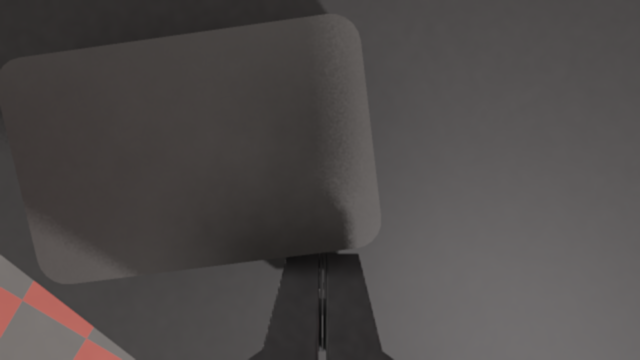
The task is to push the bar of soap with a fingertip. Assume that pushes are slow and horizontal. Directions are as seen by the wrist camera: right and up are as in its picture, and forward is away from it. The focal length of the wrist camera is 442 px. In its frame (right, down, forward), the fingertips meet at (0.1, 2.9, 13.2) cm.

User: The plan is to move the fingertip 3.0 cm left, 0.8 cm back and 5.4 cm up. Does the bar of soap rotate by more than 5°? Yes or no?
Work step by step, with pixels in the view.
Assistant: The push goes from (322, 277) to (218, 90).
In the view, it goes mostly up.
The center of mass is at (206, 151).
The push's line passes right of the center of mass.
Pushing up, right of the center of mass, turns it counterclockwise.
Answer: Yes

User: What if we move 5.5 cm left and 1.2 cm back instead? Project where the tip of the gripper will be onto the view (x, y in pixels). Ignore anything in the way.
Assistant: (119, 287)

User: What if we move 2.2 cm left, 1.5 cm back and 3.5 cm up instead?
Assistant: (241, 158)

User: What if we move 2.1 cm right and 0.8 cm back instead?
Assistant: (397, 283)

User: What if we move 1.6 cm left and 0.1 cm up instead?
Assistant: (268, 274)

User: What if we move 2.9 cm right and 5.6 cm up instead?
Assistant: (420, 91)
